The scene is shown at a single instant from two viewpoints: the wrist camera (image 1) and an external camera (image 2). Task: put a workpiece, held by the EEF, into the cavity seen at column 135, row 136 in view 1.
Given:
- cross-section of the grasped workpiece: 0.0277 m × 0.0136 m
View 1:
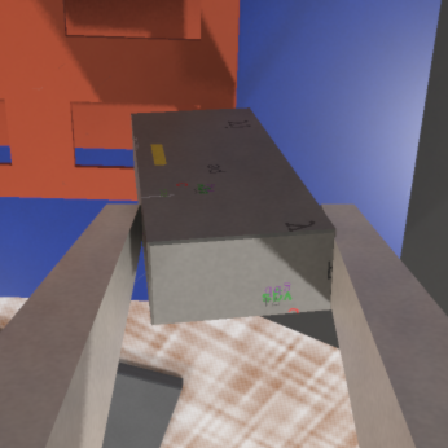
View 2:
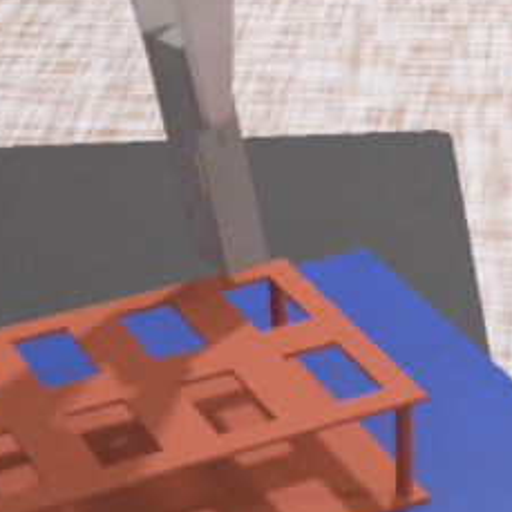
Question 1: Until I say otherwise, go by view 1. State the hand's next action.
Tilt the workpiece's tail end 8° left and 7° away from the camera, pivoting on its tip. Shift the workpiece 13 mm left and 7 mm away from the camera. Then slide it straight in.
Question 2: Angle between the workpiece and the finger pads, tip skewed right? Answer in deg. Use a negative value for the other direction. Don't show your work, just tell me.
-9
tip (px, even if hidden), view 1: [191, 138]
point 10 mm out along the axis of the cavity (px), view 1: [131, 152]
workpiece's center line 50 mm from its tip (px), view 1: [222, 221]
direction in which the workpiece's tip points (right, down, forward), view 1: [-0.16, -0.37, 0.92]
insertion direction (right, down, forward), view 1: [0.00, -0.46, 0.89]
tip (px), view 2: [230, 257]
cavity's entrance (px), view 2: [264, 302]
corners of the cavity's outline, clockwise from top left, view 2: [217, 288], [269, 275], [312, 317], [259, 331]
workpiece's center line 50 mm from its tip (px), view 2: [196, 102]
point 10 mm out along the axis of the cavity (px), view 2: [262, 273]
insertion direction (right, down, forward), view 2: [0.03, 0.85, 0.53]
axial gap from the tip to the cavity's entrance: 10 mm
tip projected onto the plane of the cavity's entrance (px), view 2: [232, 286]
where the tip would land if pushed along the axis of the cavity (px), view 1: [193, 122]
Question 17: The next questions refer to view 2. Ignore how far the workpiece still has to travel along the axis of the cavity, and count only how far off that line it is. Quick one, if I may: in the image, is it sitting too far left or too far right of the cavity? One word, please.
left
